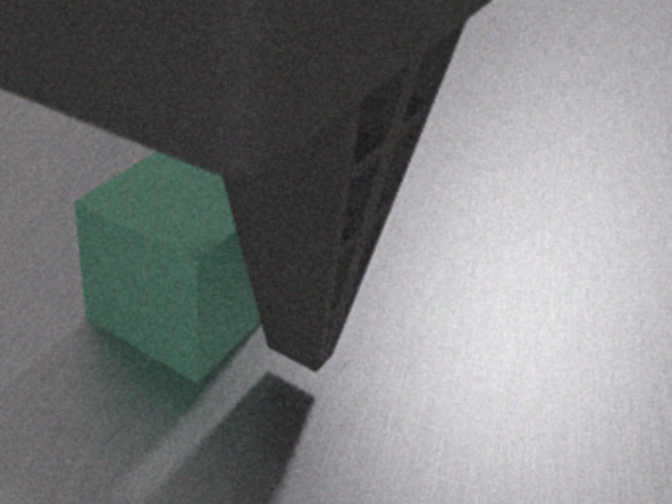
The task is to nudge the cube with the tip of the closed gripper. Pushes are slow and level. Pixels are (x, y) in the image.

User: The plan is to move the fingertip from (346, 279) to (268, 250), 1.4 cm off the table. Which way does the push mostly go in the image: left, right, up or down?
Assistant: left

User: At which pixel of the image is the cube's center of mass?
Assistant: (183, 255)

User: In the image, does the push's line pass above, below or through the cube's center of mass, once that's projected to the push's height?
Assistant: Above it

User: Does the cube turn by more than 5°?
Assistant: Yes.
